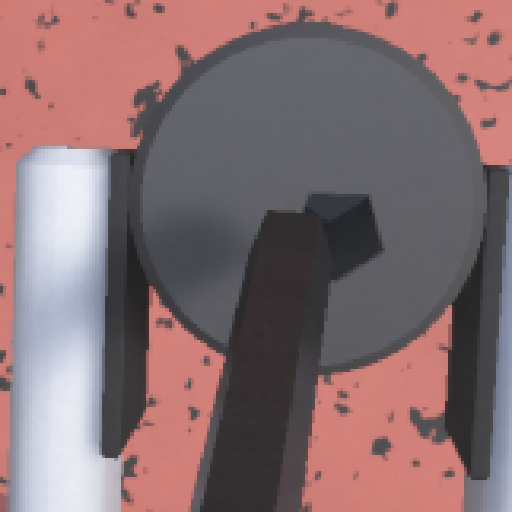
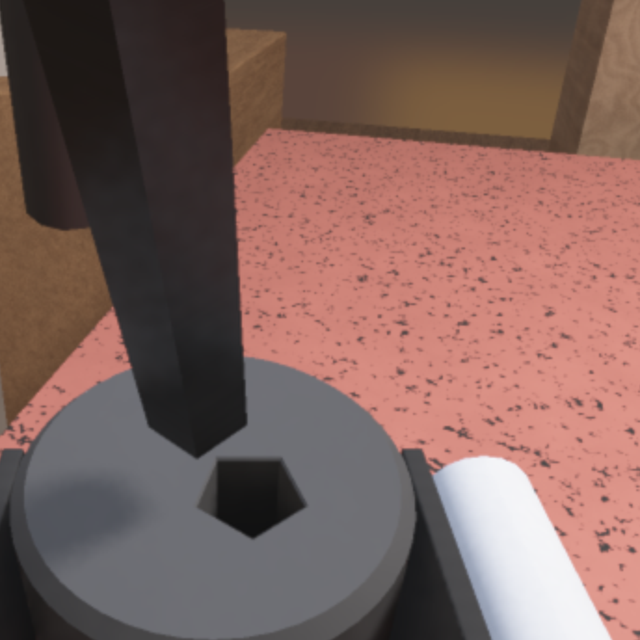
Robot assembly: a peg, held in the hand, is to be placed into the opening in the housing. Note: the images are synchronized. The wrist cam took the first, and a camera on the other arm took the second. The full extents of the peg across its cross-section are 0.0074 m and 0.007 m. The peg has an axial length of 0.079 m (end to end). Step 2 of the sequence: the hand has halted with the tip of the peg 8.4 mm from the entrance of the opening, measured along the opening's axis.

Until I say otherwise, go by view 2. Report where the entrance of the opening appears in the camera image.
(250, 492)
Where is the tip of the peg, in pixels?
(198, 411)
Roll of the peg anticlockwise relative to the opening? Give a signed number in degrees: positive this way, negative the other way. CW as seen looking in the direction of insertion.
-1.1
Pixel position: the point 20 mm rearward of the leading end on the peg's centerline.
(169, 239)
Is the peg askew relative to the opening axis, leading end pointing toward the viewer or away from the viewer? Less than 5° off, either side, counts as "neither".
away
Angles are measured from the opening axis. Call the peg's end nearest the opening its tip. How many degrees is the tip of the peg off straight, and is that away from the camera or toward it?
20.2°, away from the camera
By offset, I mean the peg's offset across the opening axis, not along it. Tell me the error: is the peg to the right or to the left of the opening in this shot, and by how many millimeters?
To the left, 4.2 millimeters
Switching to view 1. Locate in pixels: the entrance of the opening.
(336, 234)
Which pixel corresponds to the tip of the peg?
(291, 243)
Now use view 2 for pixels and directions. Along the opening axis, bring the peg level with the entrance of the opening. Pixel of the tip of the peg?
(199, 488)
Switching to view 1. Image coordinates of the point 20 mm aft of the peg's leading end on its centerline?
(267, 375)
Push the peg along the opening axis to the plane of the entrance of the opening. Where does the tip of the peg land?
(292, 228)
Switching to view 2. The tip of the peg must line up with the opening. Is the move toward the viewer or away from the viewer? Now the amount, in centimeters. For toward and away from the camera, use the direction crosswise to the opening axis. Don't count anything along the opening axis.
0.03 cm toward
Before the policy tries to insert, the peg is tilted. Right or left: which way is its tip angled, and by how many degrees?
Right, 3.1 degrees
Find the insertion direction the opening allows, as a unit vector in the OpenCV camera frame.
[0.00, 0.81, 0.58]
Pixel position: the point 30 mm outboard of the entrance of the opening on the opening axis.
(264, 141)
